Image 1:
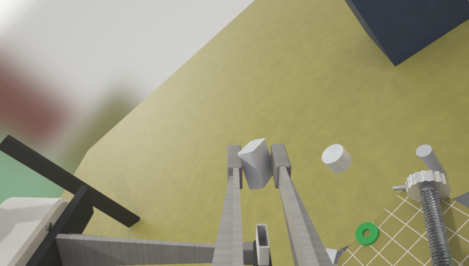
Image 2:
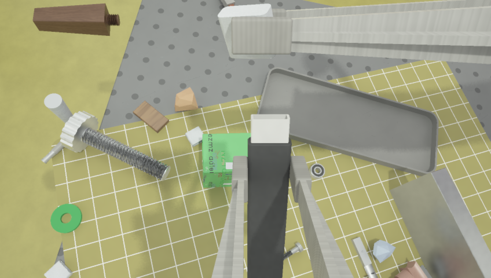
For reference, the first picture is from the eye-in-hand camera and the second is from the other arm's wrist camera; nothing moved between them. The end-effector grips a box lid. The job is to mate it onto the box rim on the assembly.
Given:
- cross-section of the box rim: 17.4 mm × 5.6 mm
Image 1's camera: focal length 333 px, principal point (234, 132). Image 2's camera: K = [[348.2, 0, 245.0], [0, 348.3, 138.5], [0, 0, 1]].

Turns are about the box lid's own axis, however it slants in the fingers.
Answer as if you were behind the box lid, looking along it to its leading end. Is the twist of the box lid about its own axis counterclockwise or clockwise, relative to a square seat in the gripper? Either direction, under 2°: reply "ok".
Clockwise
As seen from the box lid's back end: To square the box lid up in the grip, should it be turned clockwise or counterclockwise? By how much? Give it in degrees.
Counterclockwise, 24°
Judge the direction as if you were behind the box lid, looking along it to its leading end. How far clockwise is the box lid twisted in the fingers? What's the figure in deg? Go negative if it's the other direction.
24
